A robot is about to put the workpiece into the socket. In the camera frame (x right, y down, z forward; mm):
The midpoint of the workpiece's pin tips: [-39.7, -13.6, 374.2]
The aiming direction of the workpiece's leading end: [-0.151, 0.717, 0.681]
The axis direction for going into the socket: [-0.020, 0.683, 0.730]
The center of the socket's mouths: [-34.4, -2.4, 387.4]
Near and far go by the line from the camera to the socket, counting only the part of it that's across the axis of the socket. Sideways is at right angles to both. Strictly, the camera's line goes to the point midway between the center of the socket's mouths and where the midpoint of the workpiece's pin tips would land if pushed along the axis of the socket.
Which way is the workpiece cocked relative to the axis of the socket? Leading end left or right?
left
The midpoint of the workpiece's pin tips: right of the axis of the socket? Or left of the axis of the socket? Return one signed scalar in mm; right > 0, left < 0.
-5.7
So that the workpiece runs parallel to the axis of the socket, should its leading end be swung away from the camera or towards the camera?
away
